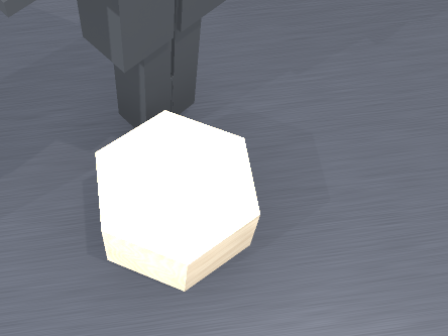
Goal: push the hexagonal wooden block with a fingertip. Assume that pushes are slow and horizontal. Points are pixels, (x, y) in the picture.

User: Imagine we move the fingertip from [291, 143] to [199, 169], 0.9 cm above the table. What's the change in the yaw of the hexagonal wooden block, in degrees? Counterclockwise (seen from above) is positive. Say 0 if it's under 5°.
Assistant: 20
